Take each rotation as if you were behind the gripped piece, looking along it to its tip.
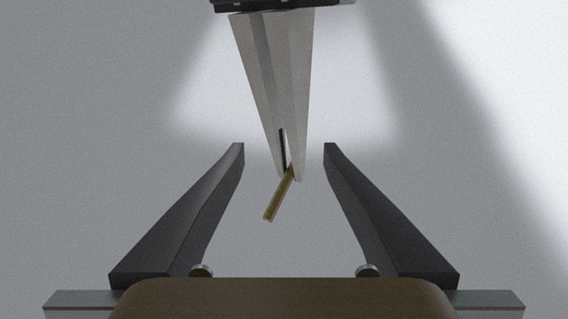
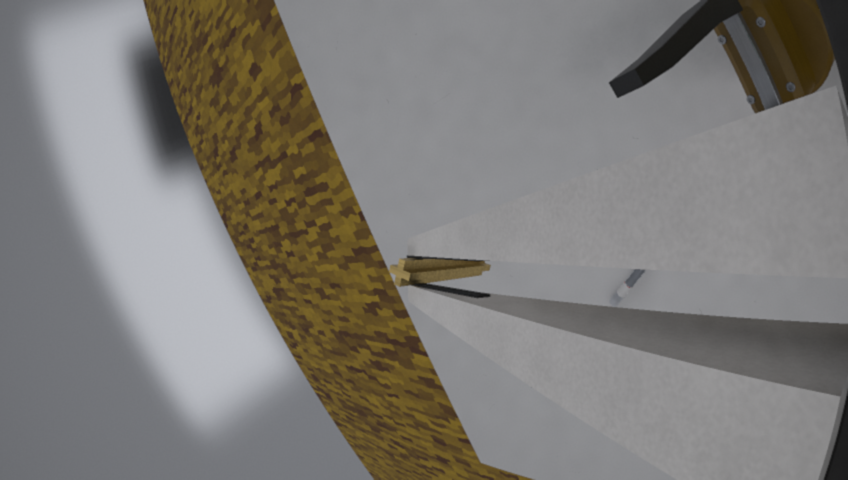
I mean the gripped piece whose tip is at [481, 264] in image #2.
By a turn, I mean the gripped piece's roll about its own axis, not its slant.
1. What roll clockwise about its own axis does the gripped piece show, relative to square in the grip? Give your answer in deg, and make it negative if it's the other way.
16.6
